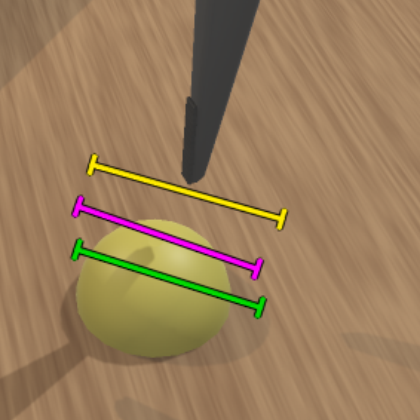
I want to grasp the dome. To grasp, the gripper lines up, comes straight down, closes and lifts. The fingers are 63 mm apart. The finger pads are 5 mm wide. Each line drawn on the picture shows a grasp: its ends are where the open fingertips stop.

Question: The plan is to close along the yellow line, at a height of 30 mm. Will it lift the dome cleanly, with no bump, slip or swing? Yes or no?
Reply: No
